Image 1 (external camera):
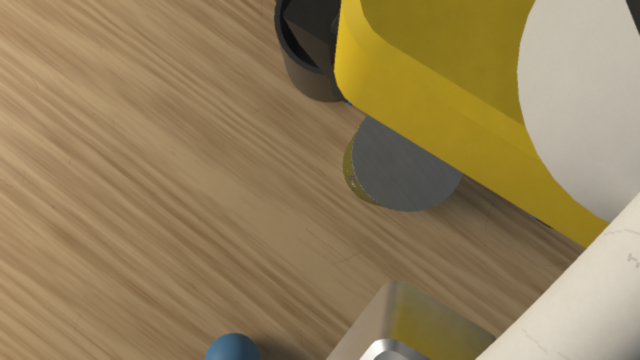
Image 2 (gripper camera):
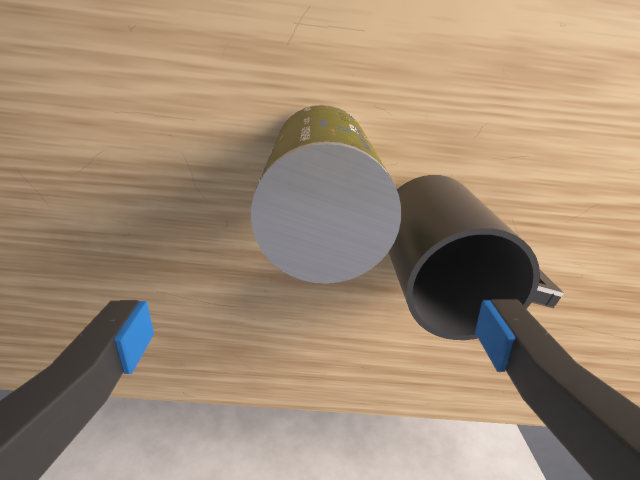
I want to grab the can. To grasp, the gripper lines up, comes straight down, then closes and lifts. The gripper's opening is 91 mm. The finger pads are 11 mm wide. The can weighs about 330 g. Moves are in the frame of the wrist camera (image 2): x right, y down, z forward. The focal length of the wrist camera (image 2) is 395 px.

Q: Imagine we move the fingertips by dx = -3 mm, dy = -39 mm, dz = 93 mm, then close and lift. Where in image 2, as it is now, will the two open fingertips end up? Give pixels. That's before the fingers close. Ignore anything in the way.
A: (223, 205) and (401, 206)

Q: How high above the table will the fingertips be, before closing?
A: 92 mm

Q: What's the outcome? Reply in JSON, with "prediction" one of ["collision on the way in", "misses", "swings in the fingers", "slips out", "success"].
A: {"prediction": "success"}

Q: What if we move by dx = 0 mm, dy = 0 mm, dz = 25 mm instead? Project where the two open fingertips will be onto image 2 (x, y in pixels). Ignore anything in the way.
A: (182, 302) and (448, 302)

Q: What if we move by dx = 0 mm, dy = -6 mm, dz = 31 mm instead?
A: (188, 284) and (443, 284)

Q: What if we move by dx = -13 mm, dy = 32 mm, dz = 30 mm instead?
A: (150, 390) and (408, 389)

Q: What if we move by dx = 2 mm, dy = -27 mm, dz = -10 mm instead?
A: (141, 216) and (501, 216)

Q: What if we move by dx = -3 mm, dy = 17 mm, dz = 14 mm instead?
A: (161, 363) and (451, 362)

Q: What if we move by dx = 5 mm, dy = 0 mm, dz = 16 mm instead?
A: (187, 307) and (473, 307)

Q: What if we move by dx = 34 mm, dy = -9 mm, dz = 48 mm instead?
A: (287, 271) and (514, 271)
